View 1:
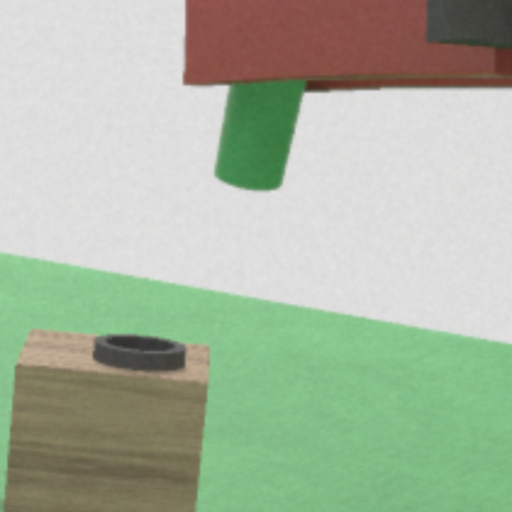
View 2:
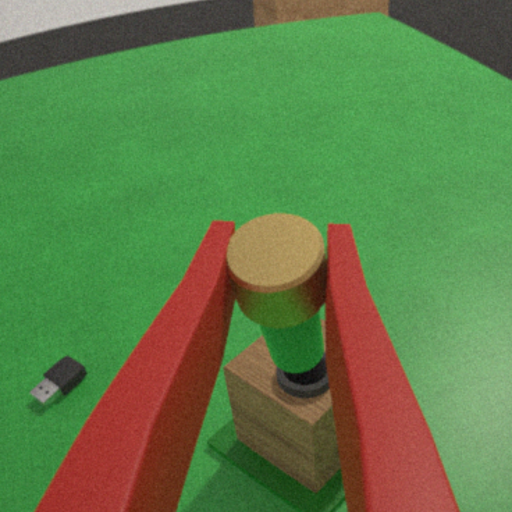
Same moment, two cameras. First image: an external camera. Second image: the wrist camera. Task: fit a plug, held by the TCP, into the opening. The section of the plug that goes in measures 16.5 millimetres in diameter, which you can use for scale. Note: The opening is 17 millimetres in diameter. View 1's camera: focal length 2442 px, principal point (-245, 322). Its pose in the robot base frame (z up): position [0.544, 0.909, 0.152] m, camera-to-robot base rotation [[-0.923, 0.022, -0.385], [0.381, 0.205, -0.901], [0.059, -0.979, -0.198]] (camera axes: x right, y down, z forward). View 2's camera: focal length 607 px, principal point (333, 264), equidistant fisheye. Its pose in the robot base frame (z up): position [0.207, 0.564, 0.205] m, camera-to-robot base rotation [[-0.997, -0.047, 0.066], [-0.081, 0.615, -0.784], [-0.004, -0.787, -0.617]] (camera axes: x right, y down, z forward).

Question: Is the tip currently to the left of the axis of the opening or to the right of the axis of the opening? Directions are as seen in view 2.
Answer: Left
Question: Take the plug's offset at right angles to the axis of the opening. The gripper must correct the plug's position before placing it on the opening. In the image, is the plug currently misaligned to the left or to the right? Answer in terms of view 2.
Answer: To the left
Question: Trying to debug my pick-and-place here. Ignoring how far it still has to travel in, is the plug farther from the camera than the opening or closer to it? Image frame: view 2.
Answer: Closer
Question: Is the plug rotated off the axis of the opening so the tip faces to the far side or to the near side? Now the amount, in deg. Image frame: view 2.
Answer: Far side, 13°
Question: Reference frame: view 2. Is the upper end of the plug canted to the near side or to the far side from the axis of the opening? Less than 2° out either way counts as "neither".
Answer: Near side
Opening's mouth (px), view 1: (140, 343)
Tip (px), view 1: (248, 177)
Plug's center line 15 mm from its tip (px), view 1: (260, 116)
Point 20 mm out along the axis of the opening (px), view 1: (147, 262)
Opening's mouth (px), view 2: (305, 368)
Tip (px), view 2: (296, 348)
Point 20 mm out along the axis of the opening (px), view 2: (303, 330)
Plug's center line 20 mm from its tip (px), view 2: (287, 309)
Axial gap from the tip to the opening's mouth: 45.6 mm
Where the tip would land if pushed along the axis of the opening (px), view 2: (303, 441)
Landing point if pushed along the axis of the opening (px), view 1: (228, 374)
